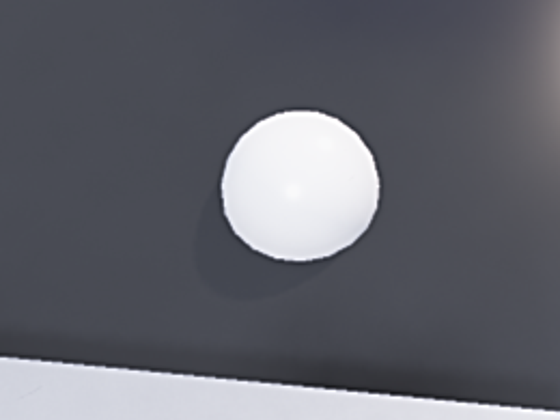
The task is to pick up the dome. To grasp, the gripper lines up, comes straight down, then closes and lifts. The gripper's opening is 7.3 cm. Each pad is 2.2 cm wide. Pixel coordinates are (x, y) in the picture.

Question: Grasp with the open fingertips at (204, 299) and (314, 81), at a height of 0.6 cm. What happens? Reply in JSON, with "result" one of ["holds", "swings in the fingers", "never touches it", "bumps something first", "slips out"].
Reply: {"result": "holds"}
